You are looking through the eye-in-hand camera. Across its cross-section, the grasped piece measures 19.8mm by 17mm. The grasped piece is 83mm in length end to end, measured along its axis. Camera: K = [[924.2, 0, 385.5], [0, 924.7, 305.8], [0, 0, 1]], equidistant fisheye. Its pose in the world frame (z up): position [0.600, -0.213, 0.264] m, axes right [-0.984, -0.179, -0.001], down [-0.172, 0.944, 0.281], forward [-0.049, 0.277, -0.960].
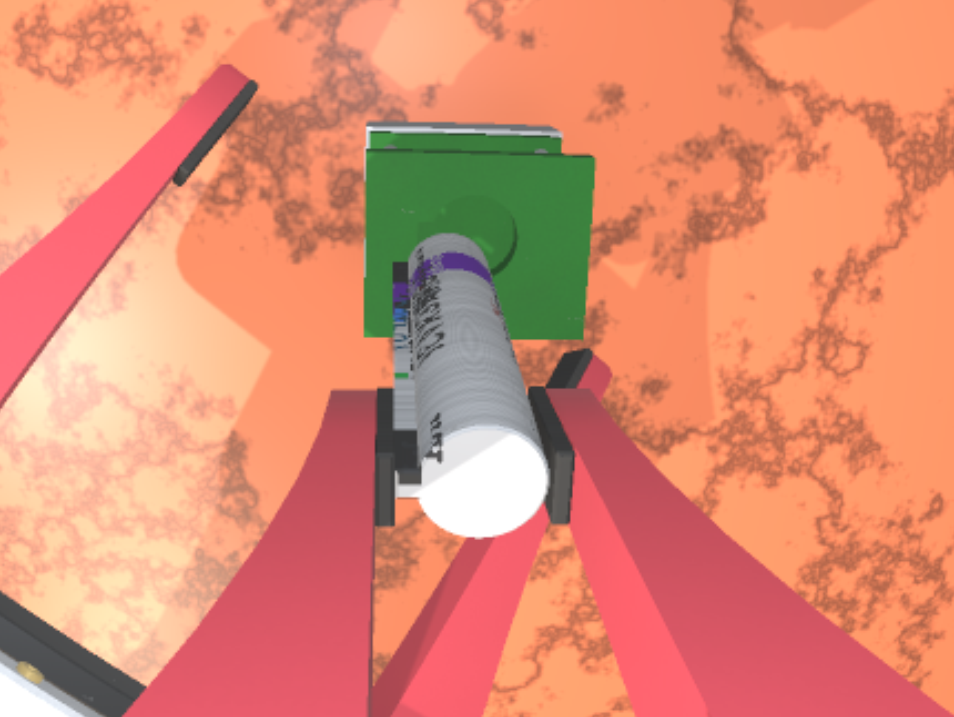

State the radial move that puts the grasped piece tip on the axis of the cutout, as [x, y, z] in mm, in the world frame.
[-5.7, -5.5, 0.0]
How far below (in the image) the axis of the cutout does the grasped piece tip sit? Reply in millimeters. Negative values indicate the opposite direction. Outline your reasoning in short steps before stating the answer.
Tip at [447, 271], cutout at [474, 238]
Gap along the axis ≈ 12.4 mm
Pushed straight in, it lands at [443, 257]
Its miss has a component of 19.6 px toward the bottom of the picture
Scale that way ≈ 4.43 px/mm
Offset = 19.6 / 4.43 = 4.4 mm
Answer: +4.4
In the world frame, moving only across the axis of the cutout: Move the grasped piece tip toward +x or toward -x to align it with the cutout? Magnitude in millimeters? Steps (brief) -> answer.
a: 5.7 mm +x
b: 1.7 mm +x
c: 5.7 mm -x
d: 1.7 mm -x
Move to the right ≈ 6.6 mm, along [-0.98, -0.18, 0.00]
Move toward the bottom of the picture ≈ -4.4 mm, along [-0.18, 0.98, 0.00]
x: 6.6 × -0.98 + -4.4 × -0.18 = -5.7 mm
Answer: c
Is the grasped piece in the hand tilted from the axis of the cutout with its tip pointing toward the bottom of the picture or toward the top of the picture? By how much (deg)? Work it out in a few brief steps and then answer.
Tip at [447, 271]
50 mm back along its center line: [465, 375]
If it were straight, that would be at [467, 350]
The difference has a component of 25.2 px toward the bottom of the picture
At about 6.0 px/mm, that's 25.2 / 6.0 = 4.2 mm
Its back end leans asin(4.2 / 50) = 5° that way, so its tip points toward the top of the picture
Answer: 5° up
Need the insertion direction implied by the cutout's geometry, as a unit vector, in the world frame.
[0.00, 0.00, -1.00]
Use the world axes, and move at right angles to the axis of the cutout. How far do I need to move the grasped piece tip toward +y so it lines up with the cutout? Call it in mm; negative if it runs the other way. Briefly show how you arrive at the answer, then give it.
Move to the right ≈ 6.6 mm, along [-0.98, -0.18, 0.00]
Move toward the bottom of the picture ≈ -4.4 mm, along [-0.18, 0.98, 0.00]
y: 6.6 × -0.18 + -4.4 × 0.98 = -5.5 mm
Answer: -5.5
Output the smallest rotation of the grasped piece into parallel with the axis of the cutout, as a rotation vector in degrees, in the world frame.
[5, 1, 0]
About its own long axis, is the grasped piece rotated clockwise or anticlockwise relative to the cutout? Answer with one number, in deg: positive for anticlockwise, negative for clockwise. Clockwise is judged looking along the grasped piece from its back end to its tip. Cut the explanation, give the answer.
+1
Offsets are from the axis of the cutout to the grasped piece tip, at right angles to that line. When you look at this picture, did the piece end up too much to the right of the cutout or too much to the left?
left
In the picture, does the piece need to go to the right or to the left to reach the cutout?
It needs to go to the right.
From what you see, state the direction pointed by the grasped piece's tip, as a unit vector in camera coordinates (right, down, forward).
[0.00, -0.36, 0.93]
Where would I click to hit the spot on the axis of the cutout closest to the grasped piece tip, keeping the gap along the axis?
[479, 250]
